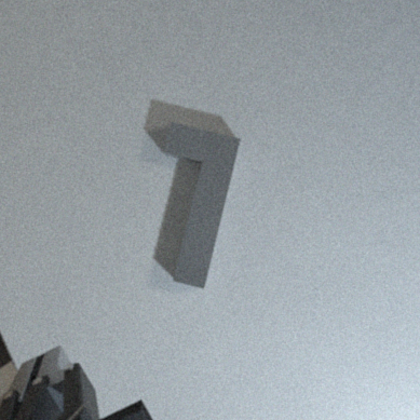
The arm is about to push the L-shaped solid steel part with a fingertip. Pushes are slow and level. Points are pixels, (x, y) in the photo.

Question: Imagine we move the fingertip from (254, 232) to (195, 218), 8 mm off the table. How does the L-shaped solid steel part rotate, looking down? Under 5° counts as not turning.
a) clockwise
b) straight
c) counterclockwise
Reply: a
